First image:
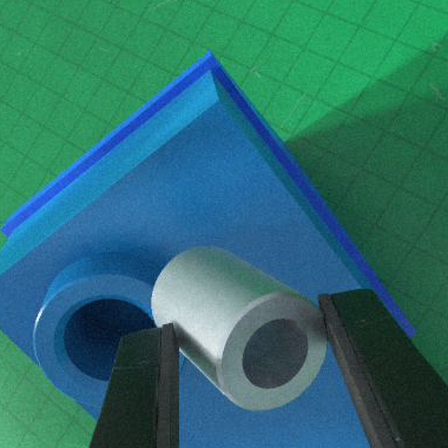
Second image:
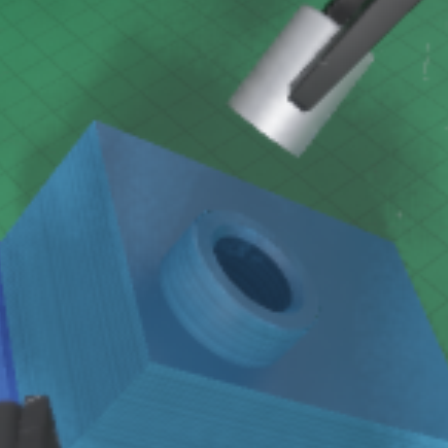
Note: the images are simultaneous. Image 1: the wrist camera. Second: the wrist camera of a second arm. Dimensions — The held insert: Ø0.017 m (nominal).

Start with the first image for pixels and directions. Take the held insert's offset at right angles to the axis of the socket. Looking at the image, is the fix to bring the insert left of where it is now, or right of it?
The fix is to bring it left.
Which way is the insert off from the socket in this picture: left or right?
right
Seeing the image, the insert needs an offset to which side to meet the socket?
The left
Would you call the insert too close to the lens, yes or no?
Yes
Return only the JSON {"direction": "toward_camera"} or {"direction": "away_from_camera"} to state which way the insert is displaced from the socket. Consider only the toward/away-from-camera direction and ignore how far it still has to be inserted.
{"direction": "toward_camera"}
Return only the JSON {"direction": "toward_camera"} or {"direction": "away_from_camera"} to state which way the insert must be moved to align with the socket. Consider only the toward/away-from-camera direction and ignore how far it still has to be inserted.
{"direction": "away_from_camera"}
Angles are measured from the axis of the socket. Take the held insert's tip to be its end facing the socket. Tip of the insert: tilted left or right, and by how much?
Left by 22°
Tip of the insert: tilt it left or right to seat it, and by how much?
Right by 22°
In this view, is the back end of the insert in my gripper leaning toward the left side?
No
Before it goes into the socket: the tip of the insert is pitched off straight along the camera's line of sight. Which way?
Away from the lens
